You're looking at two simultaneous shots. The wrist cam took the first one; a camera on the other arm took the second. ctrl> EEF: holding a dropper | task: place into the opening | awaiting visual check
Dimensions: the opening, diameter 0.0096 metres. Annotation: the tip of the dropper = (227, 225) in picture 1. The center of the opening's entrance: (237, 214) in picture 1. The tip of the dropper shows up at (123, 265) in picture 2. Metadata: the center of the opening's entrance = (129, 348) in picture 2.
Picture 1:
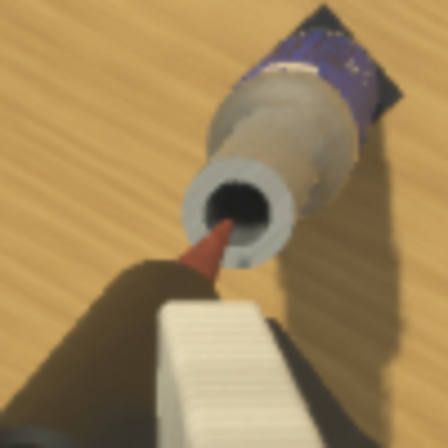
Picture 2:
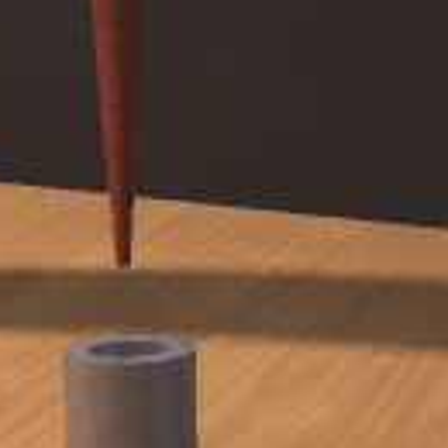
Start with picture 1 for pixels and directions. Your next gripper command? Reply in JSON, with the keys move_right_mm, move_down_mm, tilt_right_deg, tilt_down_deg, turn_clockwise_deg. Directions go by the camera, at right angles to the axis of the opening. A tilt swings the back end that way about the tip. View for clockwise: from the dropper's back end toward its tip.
{"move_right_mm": 0.0, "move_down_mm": 0.5, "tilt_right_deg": 0, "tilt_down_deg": 0, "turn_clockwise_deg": 0}

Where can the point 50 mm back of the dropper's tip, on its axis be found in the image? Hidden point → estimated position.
(158, 328)

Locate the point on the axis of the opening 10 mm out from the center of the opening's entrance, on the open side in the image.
(227, 229)

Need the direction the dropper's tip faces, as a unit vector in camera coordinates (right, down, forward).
[0.27, -0.35, 0.90]

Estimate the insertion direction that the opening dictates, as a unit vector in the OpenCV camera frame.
[0.26, -0.35, 0.90]

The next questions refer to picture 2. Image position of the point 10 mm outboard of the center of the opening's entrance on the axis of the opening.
(127, 264)

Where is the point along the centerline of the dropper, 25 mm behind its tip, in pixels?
(118, 43)

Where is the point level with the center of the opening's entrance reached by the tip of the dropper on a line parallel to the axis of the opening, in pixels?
(125, 349)

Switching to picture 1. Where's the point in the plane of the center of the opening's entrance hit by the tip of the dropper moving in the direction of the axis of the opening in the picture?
(237, 210)
